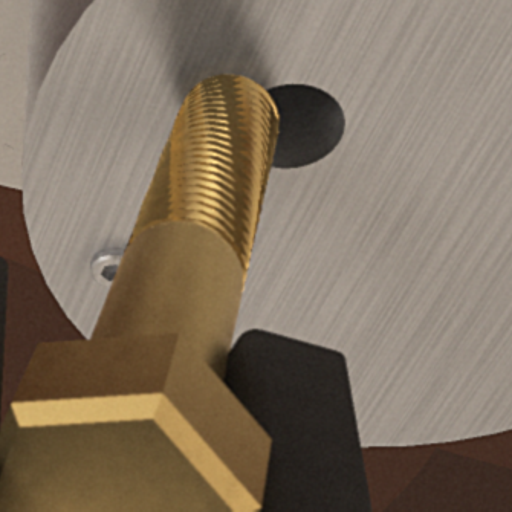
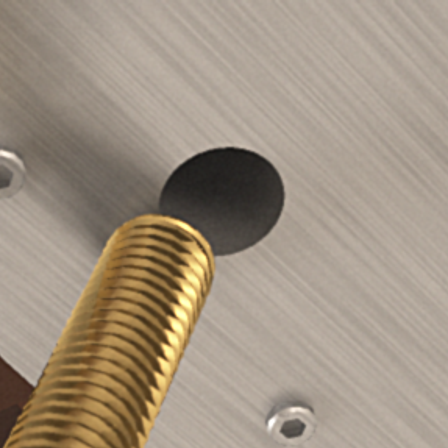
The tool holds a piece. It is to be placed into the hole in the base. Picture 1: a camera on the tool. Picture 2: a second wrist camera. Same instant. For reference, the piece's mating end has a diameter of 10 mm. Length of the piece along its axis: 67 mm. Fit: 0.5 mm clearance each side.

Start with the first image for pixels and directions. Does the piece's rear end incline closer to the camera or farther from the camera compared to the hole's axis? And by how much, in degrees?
Closer, 20 degrees
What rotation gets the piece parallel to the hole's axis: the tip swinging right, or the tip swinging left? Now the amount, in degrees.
Left, 8 degrees
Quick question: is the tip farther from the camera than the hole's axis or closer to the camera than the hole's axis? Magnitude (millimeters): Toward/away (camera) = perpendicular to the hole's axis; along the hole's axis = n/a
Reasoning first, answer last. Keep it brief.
The first image: tip at (229, 119), hole at (290, 127)
The second image: tip at (162, 259), hole at (221, 203)
Let g be the gap along the axis, d the offset away from the first image's camera, and s the offset to the right in the first image
s ≈ -5.8 mm
In the first image it looks -1.7 mm out along the axis: 0.64 g + 0.77 d + 0.02 s = -1.7
In the second image it looks -6.3 mm across the axis (right is positive): 0.81 d + 0.59 s = -6.3
Solving: g = 1.8 mm, d = -3.6 mm
Answer: Closer, 3.6 mm
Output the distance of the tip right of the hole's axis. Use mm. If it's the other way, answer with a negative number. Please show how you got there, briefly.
Tip at (229, 119), hole at (290, 127)
Gap along the axis ≈ 1.8 mm
Pushed straight in, it lands at (228, 107)
Its miss has a component of 58.8 px left
Scale that way ≈ 10.09 px/mm
Offset = 58.8 / 10.09 = 5.8 mm
Answer: -5.8
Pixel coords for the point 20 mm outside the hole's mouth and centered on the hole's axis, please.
(313, 267)
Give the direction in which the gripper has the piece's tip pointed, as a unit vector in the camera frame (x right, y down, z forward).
[0.18, -0.34, 0.92]
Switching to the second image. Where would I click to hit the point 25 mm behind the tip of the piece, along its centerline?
(81, 434)
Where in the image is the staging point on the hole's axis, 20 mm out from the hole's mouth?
(260, 335)
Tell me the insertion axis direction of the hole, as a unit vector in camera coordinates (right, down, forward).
[-0.01, -0.62, 0.79]
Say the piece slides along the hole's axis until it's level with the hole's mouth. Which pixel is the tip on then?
(159, 248)
